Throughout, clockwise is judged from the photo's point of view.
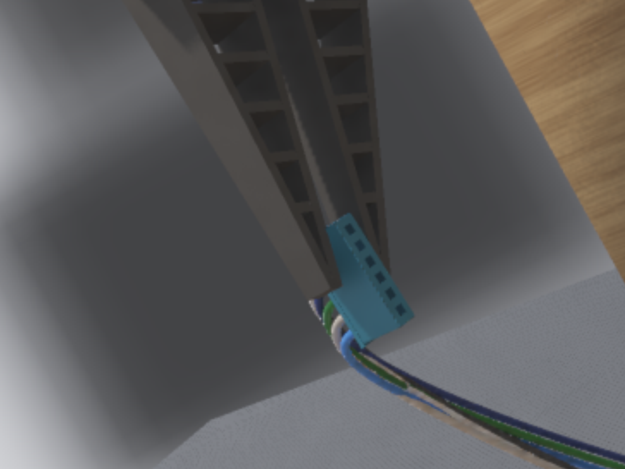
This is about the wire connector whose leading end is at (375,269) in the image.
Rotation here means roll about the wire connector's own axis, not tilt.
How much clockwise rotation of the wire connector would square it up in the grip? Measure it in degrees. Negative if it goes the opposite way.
18

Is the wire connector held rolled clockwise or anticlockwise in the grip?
Anticlockwise
